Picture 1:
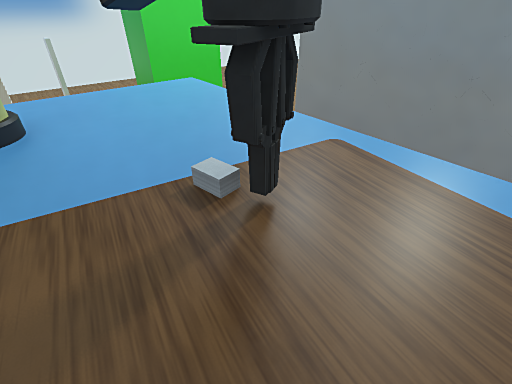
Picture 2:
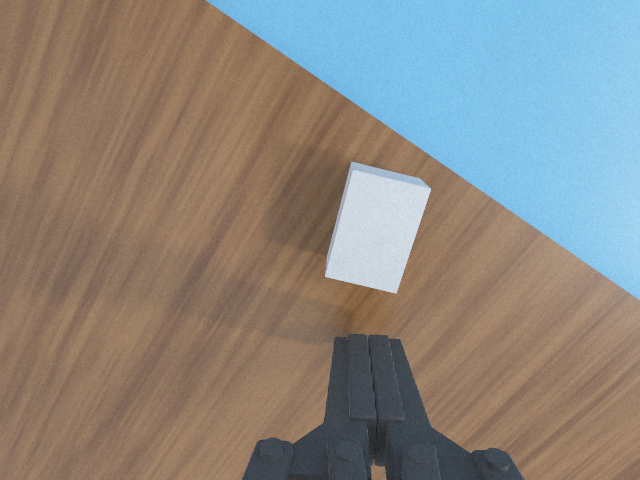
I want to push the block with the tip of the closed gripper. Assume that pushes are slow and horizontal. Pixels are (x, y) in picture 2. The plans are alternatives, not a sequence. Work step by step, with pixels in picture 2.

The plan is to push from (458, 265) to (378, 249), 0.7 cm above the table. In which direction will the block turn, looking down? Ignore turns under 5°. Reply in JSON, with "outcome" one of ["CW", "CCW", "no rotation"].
Center of mass: (373, 226)
Looking along the push, its line passes 0.7 cm left of the center of mass.
Pushing on the left turns it clockwise.
Answer: {"outcome": "CW"}

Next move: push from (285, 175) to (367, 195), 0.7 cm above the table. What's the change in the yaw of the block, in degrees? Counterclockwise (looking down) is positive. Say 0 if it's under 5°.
Center of mass: (373, 226)
Looking along the push, its line passes 0.8 cm left of the center of mass.
Pushing on the left turns it clockwise.
Answer: -42

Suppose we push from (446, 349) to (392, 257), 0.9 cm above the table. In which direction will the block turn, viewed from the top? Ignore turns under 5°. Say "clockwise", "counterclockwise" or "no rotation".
Center of mass: (373, 226)
The line of the push goes through the center of mass.
The fingertip meets that side 45° from head-on, so it slides along it, and the force ends up left of the center of mass.
That turns it clockwise.
Answer: clockwise
